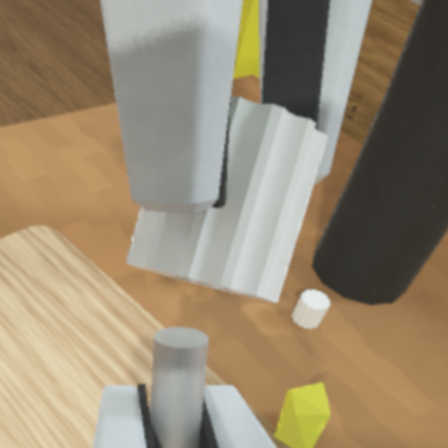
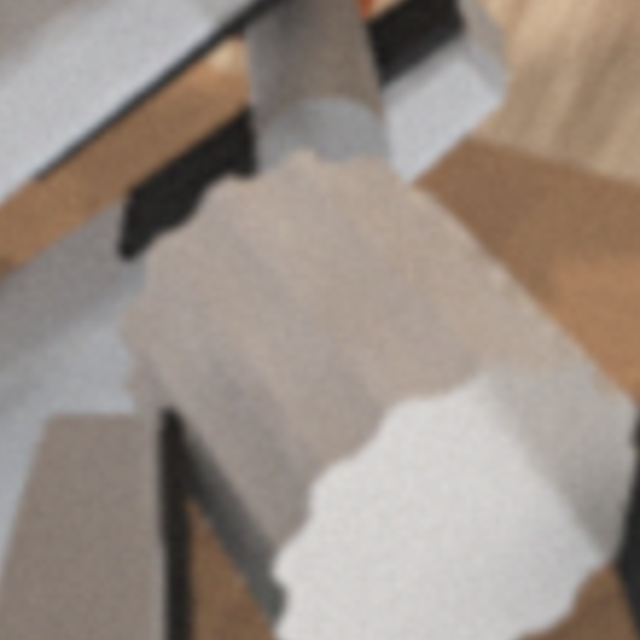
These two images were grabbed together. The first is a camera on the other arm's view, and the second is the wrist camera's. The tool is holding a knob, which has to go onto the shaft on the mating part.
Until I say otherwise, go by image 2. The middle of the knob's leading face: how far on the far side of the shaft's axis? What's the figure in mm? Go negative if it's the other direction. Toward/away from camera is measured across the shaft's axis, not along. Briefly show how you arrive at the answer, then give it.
Image 2: leading end at (284, 308), shaft at (324, 156)
Image 1: leading end at (199, 282), shaft at (181, 337)
Let g be the gap along the axis, d the offset away from image 2's camera, and s the offset to the right in image 2
s ≈ -3.4 mm
In image 2 it looks 7.6 mm out along the axis: 0.51 g + 0.86 d + 0.03 s = 7.6
In image 1 it looks 7.0 mm out along the axis: 0.92 g - 0.15 d + 0.35 s = 7.0
Solving: g = 9.4 mm, d = 3.4 mm
Final answer: 3.4
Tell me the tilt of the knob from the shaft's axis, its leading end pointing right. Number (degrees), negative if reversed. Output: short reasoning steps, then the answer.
Leading end at (284, 308)
10 mm back along its center line: (371, 418)
If it were straight, that would be at (298, 426)
The difference has a component of 73.8 px right
At about 20.52 px/mm, that's 73.8 / 20.52 = 3.6 mm
Its rear end leans asin(3.6 / 10) = 21° that way, so its leading end points left
Final answer: -21
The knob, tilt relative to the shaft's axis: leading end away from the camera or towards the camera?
towards
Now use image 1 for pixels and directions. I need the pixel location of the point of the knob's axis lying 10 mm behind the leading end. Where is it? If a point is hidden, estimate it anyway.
(222, 202)
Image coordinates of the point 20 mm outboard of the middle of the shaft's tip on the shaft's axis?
(191, 189)
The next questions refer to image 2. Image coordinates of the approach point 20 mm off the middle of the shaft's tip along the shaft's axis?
(361, 370)
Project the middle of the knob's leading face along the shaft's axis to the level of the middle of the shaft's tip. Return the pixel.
(273, 215)
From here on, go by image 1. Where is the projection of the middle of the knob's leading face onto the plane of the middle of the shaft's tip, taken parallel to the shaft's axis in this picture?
(193, 351)
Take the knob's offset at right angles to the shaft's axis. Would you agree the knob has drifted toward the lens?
Yes
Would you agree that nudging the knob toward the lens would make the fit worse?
Yes
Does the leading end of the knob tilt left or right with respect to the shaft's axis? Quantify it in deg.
11° left
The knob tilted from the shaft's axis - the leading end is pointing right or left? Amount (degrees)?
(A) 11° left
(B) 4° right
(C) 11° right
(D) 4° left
A
